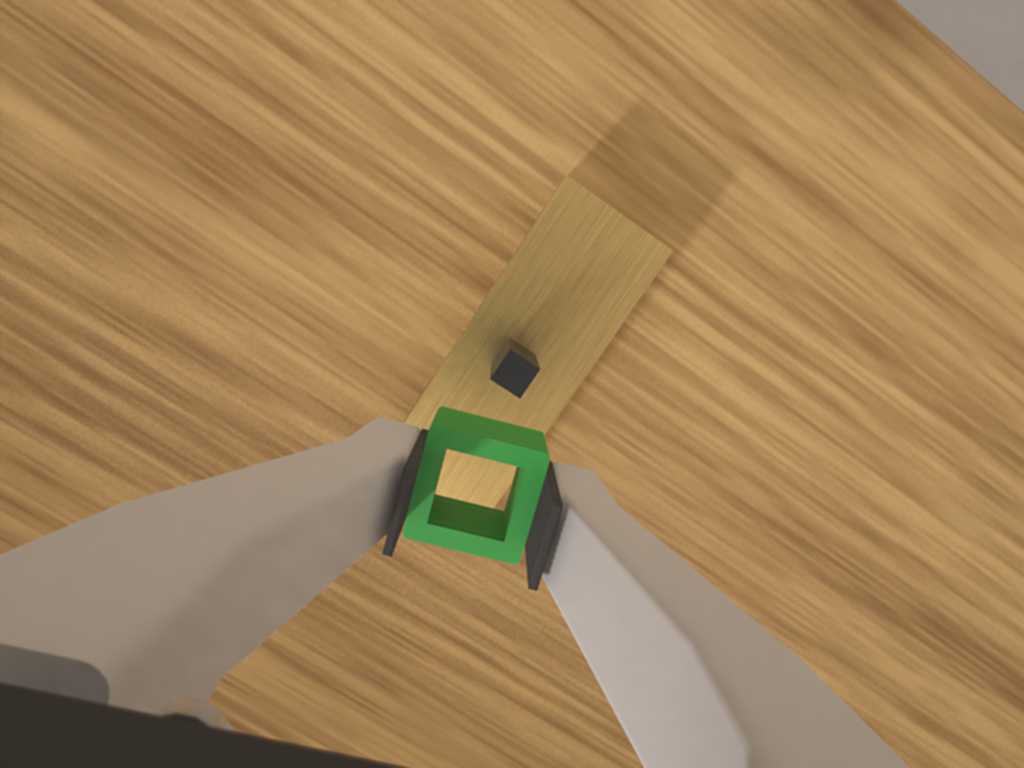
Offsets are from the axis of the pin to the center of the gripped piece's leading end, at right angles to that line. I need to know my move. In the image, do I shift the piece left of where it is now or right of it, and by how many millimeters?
Right of it, 8.6 mm

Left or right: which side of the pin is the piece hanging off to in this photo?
left

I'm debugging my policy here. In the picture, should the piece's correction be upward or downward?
Upward

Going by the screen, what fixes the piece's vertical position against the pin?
Bring it higher

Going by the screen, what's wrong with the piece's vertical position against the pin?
It's low

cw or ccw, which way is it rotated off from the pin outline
ccw

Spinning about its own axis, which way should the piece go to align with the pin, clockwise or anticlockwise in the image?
It should go clockwise.
